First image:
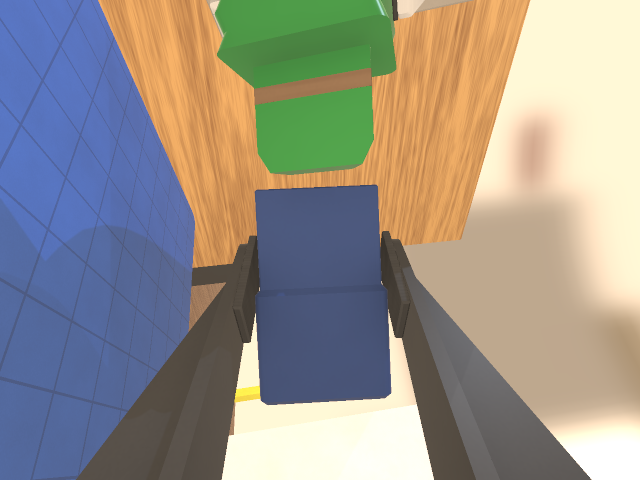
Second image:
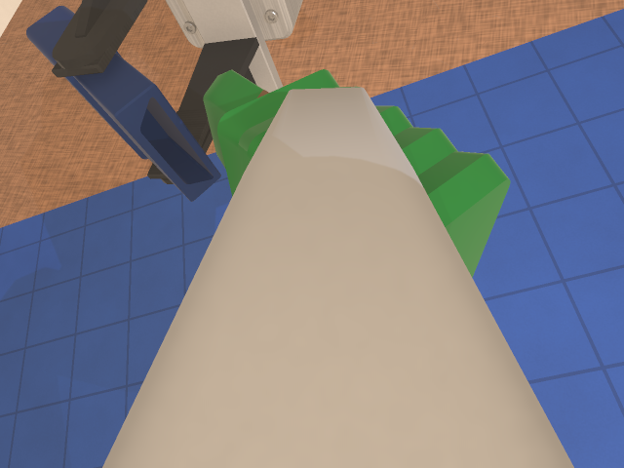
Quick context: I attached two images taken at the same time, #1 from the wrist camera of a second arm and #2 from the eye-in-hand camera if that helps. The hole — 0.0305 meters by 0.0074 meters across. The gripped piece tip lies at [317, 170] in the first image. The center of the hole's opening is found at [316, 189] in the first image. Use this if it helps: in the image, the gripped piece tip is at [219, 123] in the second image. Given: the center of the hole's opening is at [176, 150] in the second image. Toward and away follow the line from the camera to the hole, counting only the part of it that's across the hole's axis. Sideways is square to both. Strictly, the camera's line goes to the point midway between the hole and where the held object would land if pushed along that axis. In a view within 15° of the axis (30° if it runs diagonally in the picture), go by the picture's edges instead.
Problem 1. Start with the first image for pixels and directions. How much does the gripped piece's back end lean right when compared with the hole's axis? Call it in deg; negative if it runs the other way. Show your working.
Tip at [317, 170]
30 mm back along its center line: [311, 51]
If it were straight, that would be at [311, 51]
The difference has a component of 0.0 px right
At about 3.92 px/mm, that's 0.0 / 3.92 = 0.0 mm
Its back end leans asin(0.0 / 30) = 0° that way
=> 0
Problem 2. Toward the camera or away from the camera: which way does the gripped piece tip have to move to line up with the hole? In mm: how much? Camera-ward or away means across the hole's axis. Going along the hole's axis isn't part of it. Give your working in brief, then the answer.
The first image: tip at [317, 170], hole at [316, 189]
The second image: tip at [219, 123], hole at [176, 150]
Let g be the gap along the axis, d the offset away from the first image's camera, and s the offset to the right in the first image
s ≈ 0.6 mm
In the first image it looks 4.9 mm out along the axis: 0.99 g - 0.12 d = 4.9
In the second image it looks -12.5 mm across the axis (down is positive): 0.99 d - 0.14 s = -12.5
Solving: g = 3.4 mm, d = -12.5 mm
=> away, 12.5 mm
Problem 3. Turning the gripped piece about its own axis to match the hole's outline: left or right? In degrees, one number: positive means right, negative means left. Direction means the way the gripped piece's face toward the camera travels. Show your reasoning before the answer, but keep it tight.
Across its tip, its midline runs from [275, 174] to [362, 165]
Matched to the hole, that would run from [272, 172] to [362, 168]
So it's rolled about 18° left
=> 18
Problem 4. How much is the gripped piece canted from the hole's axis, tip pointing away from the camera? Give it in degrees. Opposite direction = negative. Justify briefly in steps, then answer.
Tip at [317, 170]
30 mm back along its center line: [311, 51]
If it were straight, that would be at [311, 51]
The difference has a component of 0.0 px toward the camera
At about 2.12 px/mm, that's 0.0 / 2.12 = 0.0 mm
Its back end leans asin(0.0 / 30) = 0° that way
=> 0
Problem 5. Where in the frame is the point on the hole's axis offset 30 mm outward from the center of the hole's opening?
[311, 86]
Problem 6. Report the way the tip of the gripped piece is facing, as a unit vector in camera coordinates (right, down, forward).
[0.05, 1.00, 0.04]
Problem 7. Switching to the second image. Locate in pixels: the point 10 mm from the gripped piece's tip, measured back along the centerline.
[242, 140]
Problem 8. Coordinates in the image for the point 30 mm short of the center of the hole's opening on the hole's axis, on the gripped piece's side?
[242, 212]
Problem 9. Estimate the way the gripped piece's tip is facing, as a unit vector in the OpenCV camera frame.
[-0.65, -0.55, 0.53]
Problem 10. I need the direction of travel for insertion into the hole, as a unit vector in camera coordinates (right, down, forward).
[-0.65, -0.55, 0.53]
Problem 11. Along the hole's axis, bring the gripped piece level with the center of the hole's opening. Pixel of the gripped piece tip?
[212, 118]
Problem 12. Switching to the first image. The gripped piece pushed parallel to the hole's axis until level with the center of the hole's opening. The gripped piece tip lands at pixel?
[318, 183]
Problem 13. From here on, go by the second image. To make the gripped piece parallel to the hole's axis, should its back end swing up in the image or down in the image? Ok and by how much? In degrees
0 deg
